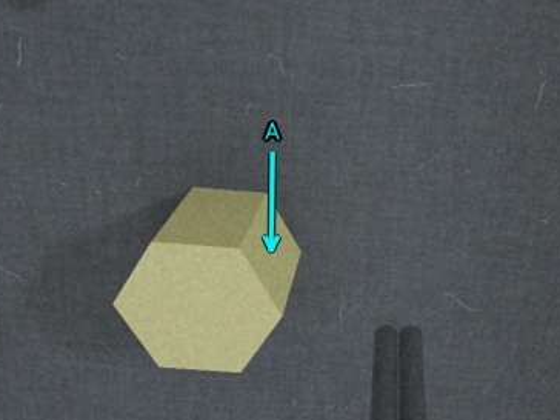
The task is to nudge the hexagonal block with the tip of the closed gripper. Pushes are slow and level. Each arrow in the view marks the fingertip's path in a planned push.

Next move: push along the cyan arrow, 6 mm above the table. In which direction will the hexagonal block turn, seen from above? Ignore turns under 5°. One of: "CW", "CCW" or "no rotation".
CW
